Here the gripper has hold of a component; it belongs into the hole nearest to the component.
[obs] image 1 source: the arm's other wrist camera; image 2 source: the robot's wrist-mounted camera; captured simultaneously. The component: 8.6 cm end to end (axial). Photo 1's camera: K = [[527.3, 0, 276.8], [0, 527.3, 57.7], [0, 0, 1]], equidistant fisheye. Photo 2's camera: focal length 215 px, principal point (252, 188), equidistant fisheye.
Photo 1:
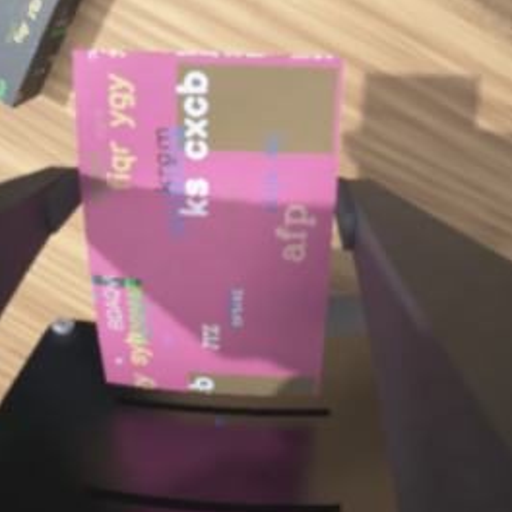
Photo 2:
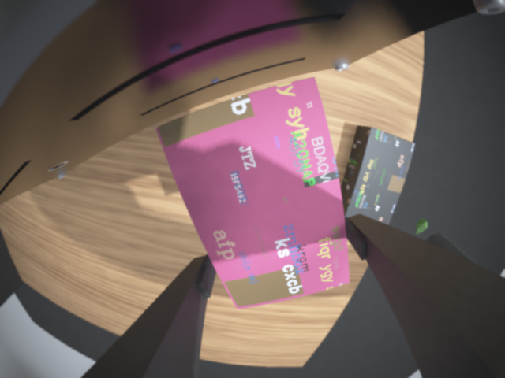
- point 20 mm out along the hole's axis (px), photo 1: (218, 355)
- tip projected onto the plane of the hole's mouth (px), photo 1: (211, 408)
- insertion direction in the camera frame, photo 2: [-0.30, -0.91, -0.31]
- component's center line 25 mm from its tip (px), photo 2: (254, 173)
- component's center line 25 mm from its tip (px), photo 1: (207, 317)
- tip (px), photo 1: (210, 392)
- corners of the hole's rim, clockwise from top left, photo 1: (116, 395), (329, 408), (330, 416), (113, 403)

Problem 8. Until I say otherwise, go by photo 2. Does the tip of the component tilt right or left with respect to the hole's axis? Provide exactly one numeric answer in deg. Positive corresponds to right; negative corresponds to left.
0.2
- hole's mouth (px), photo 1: (220, 410)
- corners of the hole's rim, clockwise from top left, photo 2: (138, 115), (306, 57), (304, 60), (143, 115)

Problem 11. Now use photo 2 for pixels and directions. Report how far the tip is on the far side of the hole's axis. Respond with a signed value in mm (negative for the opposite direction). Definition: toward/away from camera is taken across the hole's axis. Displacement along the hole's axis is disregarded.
0.5

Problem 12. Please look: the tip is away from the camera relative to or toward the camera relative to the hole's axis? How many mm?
0.5 mm away
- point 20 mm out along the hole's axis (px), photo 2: (237, 142)
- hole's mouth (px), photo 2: (217, 82)
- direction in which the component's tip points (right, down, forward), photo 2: [-0.29, -0.91, -0.31]

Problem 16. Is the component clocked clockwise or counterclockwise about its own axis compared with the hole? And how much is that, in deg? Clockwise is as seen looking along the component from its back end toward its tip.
0.0 degrees
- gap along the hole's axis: 6.3 mm
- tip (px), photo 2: (231, 98)
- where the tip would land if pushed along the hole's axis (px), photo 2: (225, 80)

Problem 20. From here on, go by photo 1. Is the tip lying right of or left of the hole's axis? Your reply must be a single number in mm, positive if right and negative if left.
-2.3

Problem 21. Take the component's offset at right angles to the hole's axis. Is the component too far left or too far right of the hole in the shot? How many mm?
Left, 2.3 mm
